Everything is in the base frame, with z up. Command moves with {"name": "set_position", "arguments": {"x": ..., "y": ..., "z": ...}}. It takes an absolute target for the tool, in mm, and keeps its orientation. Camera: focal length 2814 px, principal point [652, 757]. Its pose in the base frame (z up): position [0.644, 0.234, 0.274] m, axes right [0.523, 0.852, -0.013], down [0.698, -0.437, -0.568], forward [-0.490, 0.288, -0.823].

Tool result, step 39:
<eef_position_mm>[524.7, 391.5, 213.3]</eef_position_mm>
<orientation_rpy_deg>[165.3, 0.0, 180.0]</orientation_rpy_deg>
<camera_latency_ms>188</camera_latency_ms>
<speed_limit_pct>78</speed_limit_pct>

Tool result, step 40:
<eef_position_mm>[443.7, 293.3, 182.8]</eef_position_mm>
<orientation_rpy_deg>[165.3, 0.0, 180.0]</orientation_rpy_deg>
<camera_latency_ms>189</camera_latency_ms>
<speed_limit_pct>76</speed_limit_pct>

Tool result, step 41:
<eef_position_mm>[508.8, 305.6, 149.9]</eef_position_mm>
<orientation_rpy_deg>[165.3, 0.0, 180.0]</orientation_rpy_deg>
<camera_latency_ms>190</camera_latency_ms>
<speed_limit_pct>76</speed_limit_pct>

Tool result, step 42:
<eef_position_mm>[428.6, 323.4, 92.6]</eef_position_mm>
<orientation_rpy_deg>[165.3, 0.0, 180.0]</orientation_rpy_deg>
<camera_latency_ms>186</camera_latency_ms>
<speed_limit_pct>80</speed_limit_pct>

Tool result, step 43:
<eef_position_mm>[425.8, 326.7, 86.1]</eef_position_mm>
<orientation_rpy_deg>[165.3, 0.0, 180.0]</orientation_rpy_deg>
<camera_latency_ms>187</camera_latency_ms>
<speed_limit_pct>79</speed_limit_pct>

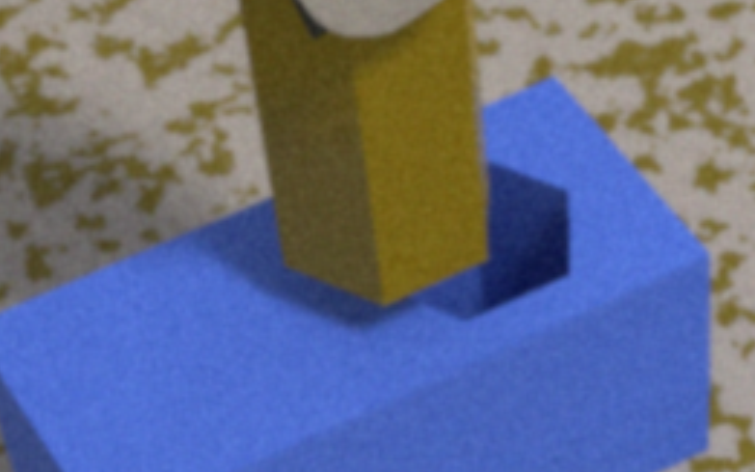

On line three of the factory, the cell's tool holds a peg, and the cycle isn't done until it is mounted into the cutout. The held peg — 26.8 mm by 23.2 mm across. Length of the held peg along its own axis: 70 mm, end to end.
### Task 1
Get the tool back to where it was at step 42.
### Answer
{"name": "set_position", "arguments": {"x": 428.6, "y": 323.4, "z": 92.6}}
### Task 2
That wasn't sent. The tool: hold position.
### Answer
{"name": "set_position", "arguments": {"x": 425.8, "y": 326.7, "z": 86.1}}
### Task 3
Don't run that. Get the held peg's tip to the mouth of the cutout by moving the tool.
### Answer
{"name": "set_position", "arguments": {"x": 425.6, "y": 336.9, "z": 78.3}}
